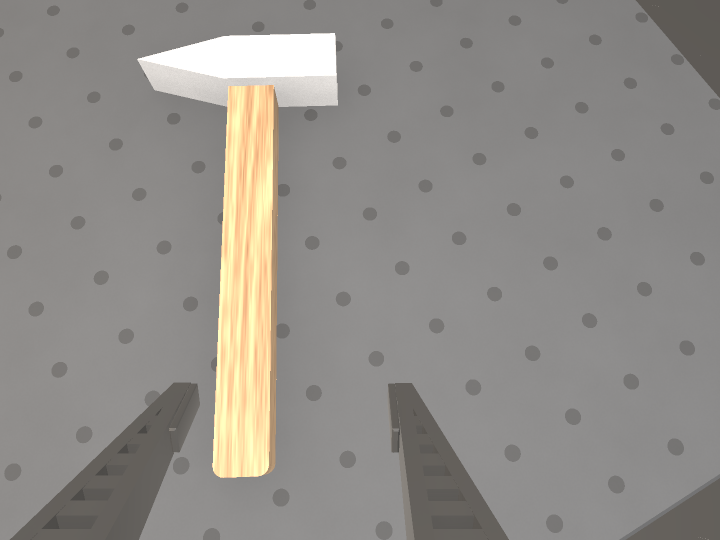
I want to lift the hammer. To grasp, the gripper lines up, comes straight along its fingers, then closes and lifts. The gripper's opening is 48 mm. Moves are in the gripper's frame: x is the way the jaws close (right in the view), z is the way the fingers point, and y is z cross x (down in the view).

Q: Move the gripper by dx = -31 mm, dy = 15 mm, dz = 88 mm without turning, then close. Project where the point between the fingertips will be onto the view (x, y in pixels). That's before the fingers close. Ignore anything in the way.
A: (242, 299)

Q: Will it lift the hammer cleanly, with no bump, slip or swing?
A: No.

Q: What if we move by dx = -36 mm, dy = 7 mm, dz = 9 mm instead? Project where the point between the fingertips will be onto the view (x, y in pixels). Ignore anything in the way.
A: (166, 396)

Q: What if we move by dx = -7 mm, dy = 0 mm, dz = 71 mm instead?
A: (295, 282)
